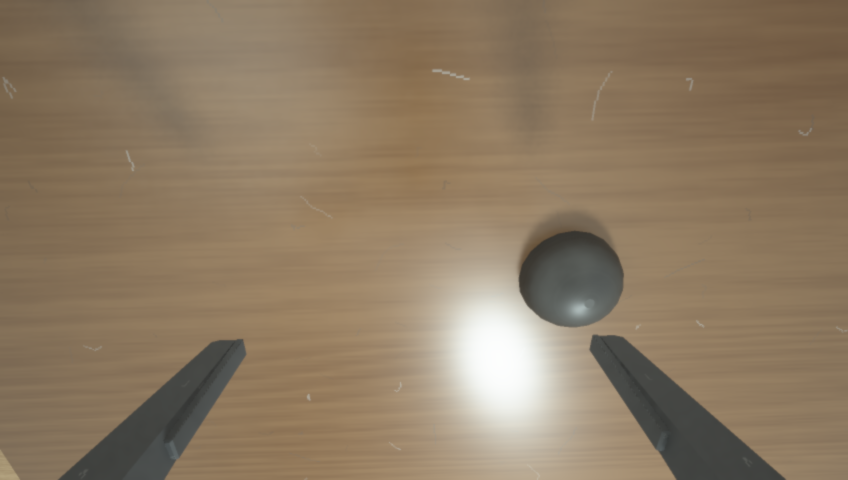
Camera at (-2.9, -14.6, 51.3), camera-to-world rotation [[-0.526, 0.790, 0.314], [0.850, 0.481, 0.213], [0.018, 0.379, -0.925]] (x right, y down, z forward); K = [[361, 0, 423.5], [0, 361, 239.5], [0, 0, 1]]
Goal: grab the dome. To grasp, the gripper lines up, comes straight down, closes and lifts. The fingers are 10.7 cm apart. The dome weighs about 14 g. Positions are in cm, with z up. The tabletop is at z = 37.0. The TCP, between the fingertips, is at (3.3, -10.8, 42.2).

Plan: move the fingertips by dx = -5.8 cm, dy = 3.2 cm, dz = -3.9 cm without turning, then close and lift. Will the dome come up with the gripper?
No

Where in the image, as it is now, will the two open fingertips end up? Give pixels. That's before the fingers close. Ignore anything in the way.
(428, 205) and (709, 203)

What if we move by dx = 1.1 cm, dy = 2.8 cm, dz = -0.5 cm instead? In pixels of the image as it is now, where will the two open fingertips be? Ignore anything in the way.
(316, 392) and (621, 387)

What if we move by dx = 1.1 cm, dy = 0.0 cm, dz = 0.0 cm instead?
(232, 371) and (566, 366)

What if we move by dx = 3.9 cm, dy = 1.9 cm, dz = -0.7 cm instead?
(264, 428) and (549, 423)

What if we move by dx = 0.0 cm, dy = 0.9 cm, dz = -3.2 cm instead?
(303, 303) and (572, 300)

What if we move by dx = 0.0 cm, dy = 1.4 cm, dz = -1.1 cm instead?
(298, 341) and (605, 337)

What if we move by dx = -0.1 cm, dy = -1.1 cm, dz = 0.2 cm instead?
(207, 332) and (568, 327)
